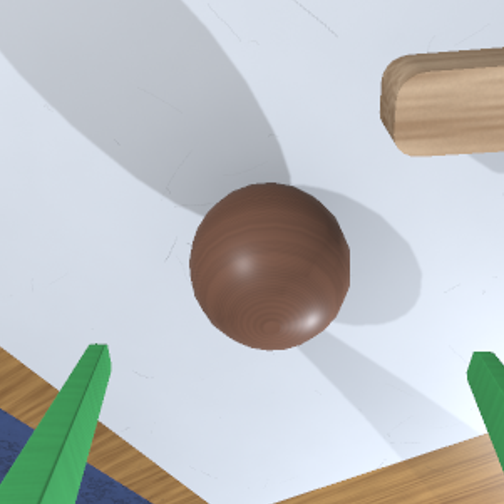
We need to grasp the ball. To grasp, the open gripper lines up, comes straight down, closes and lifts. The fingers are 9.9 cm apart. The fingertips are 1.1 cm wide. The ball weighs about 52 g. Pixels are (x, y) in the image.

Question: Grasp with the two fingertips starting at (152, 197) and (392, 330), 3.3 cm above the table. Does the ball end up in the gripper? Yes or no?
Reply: Yes
